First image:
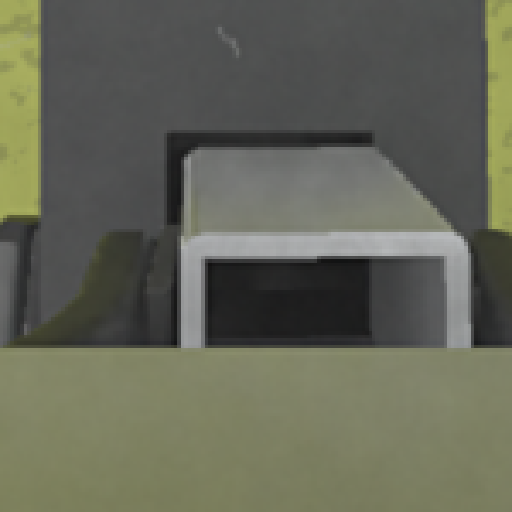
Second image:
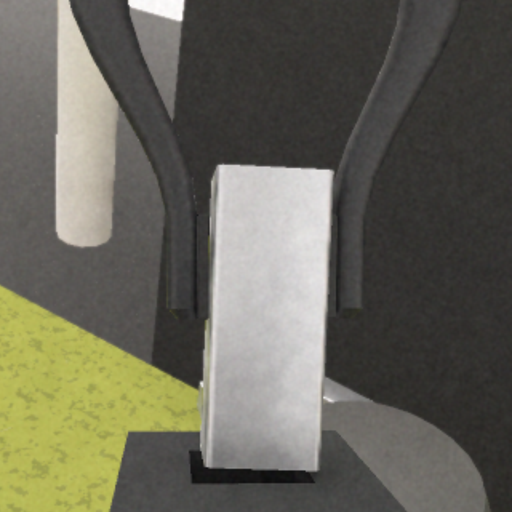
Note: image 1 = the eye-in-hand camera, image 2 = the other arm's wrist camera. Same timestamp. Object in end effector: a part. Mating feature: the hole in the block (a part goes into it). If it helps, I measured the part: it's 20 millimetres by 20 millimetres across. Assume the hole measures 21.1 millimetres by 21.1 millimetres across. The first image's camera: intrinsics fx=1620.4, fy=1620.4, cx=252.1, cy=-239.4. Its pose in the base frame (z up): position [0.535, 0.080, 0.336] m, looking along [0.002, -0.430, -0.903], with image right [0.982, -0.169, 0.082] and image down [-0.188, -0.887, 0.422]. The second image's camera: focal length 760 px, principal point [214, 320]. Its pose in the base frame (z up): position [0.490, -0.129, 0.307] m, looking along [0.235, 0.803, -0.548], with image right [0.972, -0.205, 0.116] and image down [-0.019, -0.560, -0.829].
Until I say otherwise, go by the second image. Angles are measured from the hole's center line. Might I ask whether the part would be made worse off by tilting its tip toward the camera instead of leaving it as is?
Yes
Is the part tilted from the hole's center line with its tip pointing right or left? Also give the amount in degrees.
left, 2°
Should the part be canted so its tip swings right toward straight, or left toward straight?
Right
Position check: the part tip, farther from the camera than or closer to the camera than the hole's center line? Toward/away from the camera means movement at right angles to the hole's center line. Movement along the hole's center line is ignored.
closer
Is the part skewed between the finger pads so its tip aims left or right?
left
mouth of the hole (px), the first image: [270, 237]
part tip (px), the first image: [286, 250]
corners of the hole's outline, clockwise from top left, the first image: [165, 132], [374, 131], [376, 343], [165, 344]
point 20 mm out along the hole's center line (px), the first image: [272, 292]
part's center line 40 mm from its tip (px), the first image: [314, 344]
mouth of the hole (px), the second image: [247, 465]
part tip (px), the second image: [256, 457]
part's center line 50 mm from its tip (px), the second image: [268, 182]
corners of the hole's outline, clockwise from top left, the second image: [188, 450], [295, 449], [315, 482], [191, 483]
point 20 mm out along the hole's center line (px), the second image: [249, 357]
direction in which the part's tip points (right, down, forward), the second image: [-0.04, 1.00, 0.03]
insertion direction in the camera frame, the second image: [-0.01, 1.00, 0.10]
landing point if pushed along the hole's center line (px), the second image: [256, 466]
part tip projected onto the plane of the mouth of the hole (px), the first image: [285, 245]
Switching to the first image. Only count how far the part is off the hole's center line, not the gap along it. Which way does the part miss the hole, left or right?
right
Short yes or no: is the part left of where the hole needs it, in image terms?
No
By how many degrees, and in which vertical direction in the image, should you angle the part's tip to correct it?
4° up
